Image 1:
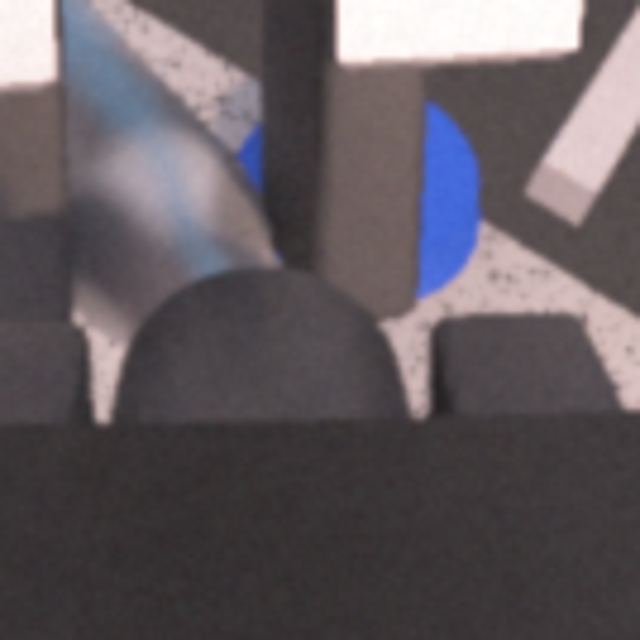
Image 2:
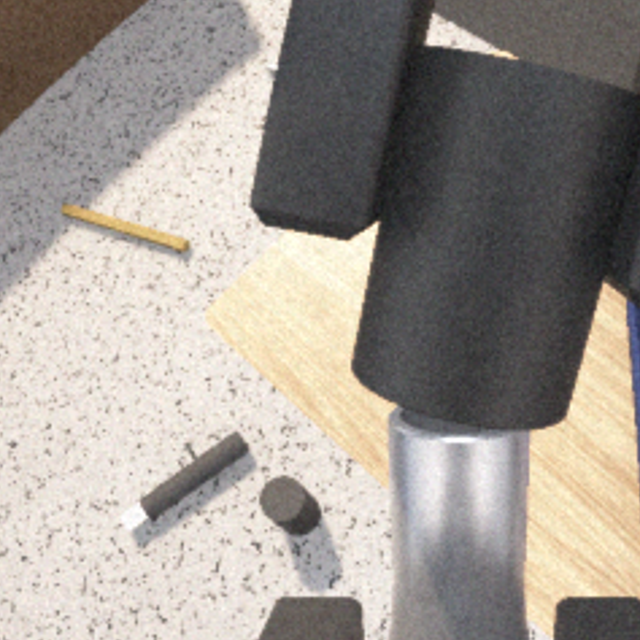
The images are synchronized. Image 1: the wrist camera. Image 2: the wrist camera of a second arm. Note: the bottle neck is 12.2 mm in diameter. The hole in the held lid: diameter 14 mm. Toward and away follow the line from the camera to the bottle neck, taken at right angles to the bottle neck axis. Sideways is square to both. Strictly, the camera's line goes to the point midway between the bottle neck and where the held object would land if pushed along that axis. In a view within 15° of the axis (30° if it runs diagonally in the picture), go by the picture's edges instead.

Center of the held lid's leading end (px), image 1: x=260, y=404
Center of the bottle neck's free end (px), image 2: x=458, y=414
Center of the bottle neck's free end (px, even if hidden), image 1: x=252, y=391
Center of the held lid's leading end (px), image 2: x=459, y=389

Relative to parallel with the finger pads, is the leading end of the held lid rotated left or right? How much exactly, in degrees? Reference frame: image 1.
Hard to tell from this view: somewhere between 28 degrees left and 4 degrees right. I'd look again from closer, or from another side.
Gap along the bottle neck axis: 2 mm
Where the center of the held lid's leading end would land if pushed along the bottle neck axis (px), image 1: x=252, y=391
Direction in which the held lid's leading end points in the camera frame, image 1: [-0.01, -0.25, 0.97]

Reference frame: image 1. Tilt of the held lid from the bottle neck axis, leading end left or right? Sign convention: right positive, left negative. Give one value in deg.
11

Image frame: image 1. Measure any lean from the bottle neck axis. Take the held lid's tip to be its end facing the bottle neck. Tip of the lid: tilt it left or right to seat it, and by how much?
Left by 11°
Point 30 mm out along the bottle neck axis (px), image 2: x=458, y=51

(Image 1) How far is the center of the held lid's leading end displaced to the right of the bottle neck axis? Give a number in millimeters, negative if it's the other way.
0
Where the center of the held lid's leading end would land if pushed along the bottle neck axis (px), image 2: x=459, y=413
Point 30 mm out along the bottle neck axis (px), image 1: x=389, y=610
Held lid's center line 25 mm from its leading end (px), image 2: x=528, y=94
